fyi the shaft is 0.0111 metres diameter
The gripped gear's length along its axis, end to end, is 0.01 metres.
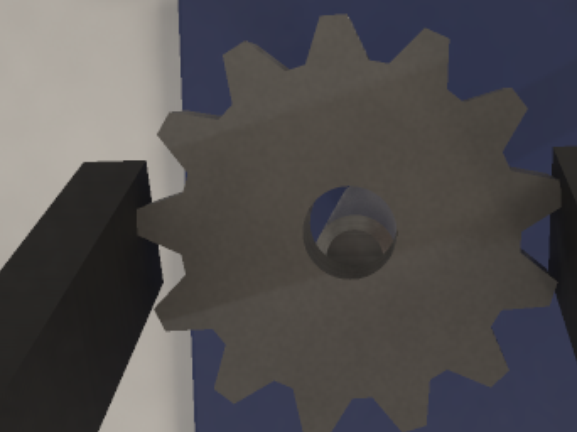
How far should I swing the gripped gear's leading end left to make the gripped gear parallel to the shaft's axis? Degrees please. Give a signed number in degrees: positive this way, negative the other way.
0

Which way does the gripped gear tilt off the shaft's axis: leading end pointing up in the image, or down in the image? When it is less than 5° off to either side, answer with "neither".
neither

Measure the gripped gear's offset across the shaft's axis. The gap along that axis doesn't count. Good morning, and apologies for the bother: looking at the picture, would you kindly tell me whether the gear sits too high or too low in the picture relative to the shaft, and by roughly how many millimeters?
Too high, by 5.2 mm

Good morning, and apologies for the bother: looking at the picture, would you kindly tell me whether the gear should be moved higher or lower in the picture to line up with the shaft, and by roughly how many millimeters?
Lower, by 5.2 mm
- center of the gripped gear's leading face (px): (353, 222)
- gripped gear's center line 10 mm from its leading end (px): (349, 232)
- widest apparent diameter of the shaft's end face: 57 px
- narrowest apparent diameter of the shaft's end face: 56 px
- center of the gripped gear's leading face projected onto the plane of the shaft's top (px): (354, 219)
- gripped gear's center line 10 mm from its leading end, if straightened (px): (349, 232)
